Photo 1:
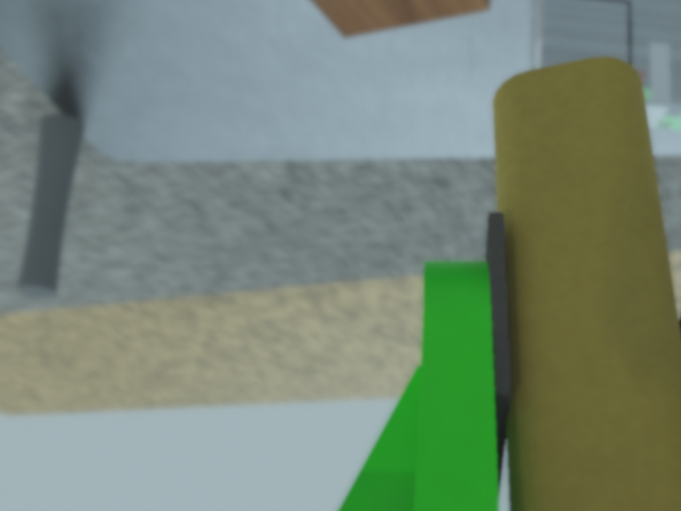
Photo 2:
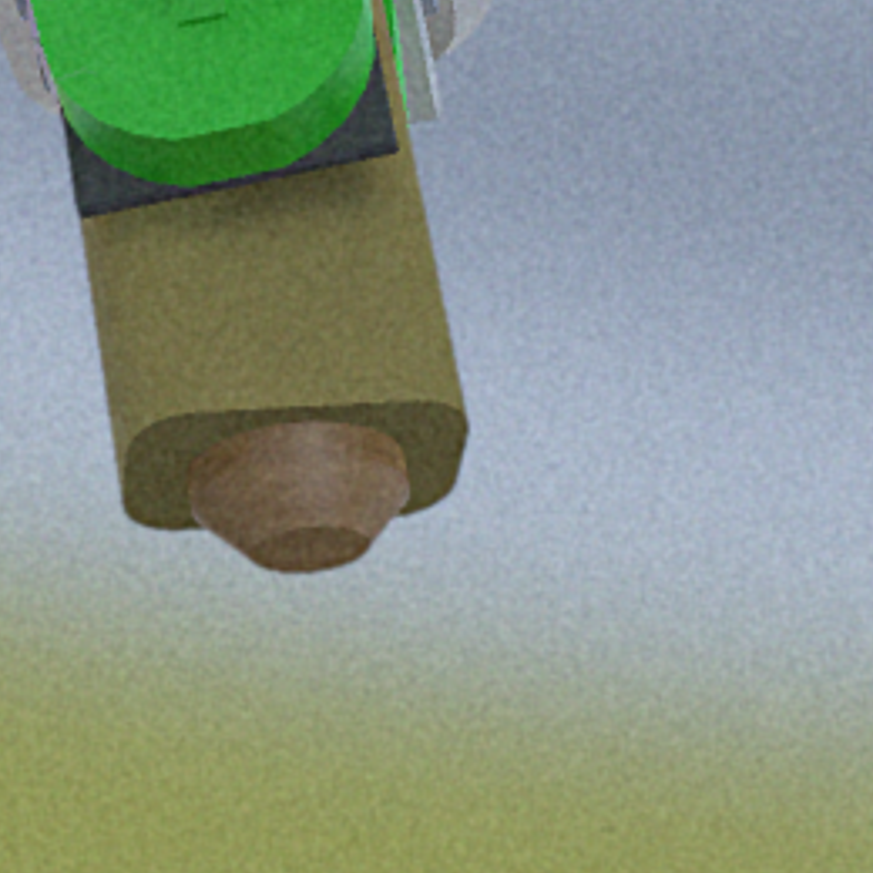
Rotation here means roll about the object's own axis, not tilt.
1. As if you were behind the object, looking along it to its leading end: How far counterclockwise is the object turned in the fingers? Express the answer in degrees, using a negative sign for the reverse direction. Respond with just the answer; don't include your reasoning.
+15

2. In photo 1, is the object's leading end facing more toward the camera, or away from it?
Away

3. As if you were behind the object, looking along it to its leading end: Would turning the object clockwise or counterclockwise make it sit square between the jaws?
Clockwise

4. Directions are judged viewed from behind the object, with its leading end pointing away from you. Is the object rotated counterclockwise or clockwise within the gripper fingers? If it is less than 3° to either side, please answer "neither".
Counterclockwise
